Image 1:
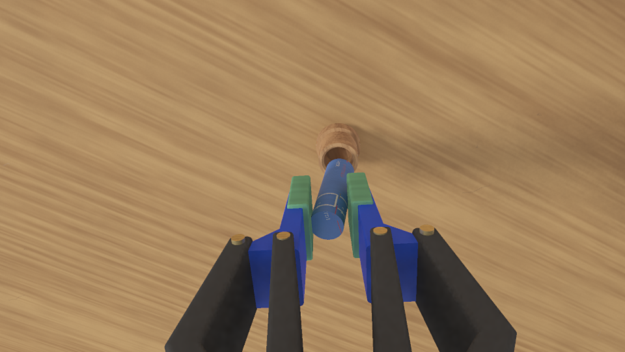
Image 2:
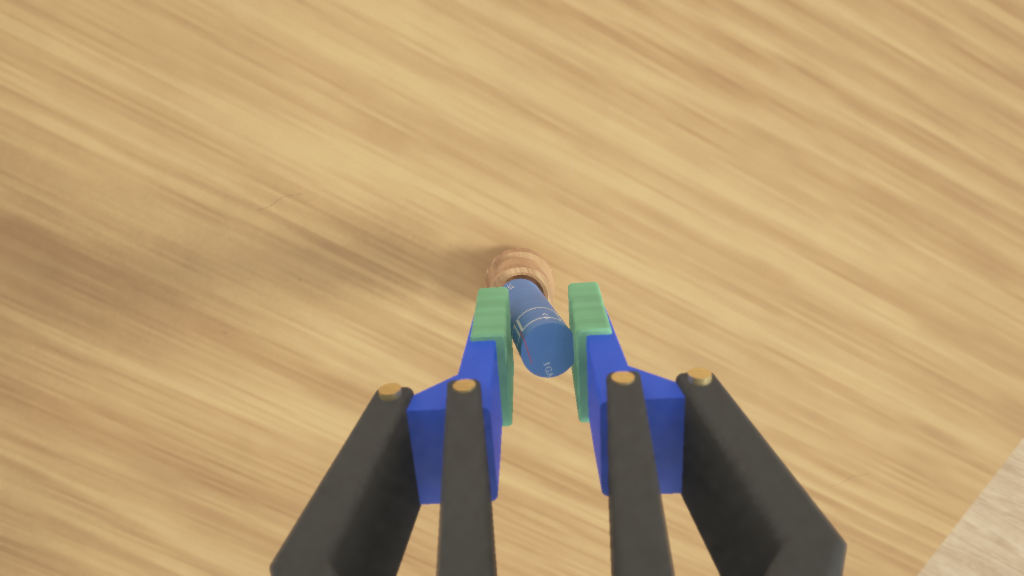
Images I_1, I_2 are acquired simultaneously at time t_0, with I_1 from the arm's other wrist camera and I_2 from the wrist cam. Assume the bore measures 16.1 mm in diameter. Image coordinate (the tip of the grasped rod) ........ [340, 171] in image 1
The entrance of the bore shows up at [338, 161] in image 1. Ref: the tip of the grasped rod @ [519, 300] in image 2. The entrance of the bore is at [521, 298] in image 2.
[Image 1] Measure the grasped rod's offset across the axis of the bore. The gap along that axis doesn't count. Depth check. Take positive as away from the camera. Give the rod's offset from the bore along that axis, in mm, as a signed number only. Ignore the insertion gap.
+1.6
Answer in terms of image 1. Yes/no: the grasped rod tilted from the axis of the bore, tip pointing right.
Yes
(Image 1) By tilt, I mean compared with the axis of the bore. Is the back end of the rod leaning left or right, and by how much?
Left, 8°
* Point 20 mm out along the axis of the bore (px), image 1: [338, 179]
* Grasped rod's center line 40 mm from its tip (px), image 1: [329, 214]
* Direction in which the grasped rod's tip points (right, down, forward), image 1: [0.18, -0.49, 0.86]
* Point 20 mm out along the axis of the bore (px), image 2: [522, 315]
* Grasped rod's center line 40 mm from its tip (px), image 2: [542, 339]
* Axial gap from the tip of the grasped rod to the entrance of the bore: 8.4 mm
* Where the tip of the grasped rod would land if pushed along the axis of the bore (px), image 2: [518, 294]
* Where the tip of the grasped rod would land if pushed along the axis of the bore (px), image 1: [339, 163]
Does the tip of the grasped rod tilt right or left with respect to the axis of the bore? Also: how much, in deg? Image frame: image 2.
Left, 8°
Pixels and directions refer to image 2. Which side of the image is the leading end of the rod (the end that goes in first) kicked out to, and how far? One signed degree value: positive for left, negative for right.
8°
